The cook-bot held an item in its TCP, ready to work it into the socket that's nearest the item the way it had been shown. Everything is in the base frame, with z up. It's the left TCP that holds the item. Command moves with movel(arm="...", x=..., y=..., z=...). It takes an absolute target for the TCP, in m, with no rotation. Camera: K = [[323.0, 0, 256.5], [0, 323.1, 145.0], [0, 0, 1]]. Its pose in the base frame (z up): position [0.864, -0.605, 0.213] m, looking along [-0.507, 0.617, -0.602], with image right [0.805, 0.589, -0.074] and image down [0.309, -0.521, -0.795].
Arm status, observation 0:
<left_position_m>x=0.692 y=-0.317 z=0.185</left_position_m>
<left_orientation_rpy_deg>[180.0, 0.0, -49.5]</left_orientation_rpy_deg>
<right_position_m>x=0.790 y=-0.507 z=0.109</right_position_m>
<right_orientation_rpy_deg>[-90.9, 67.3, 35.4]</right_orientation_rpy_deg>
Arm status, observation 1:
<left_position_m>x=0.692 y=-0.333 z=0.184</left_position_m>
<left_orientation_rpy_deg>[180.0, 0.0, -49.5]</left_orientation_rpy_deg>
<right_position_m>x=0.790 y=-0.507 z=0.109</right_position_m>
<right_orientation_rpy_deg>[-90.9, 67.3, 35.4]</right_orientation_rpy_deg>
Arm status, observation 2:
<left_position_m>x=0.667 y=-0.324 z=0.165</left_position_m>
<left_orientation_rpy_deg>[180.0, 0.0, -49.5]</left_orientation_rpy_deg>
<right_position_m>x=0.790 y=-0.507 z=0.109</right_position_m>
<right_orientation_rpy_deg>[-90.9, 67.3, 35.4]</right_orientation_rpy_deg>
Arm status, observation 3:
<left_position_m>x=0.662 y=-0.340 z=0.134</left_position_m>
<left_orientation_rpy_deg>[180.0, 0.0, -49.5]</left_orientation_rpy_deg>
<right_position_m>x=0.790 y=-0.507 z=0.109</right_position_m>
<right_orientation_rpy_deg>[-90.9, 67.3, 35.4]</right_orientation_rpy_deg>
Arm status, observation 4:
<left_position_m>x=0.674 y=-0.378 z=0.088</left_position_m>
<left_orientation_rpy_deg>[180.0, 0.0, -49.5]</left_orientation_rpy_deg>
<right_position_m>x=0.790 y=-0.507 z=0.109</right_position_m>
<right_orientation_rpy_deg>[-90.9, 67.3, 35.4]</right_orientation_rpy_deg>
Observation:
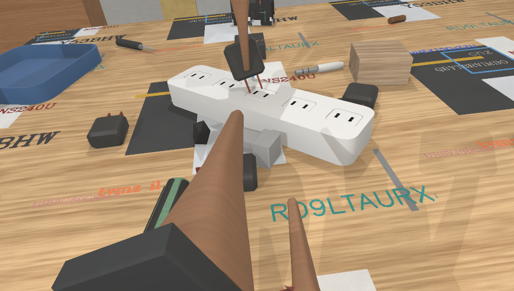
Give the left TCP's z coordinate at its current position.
0.088
